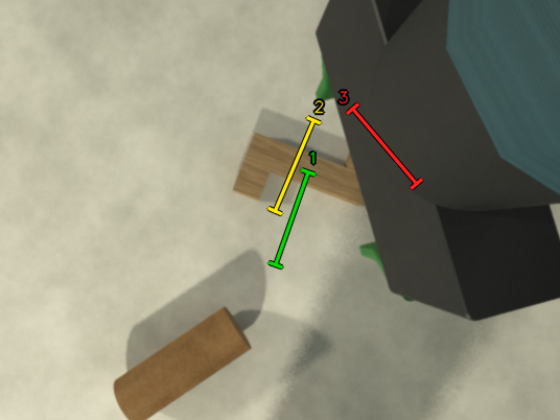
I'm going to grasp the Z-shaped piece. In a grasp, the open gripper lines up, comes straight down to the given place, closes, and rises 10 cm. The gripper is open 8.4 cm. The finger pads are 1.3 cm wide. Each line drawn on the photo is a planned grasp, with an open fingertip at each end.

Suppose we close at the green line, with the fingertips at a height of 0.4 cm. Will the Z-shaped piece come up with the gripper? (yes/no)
no
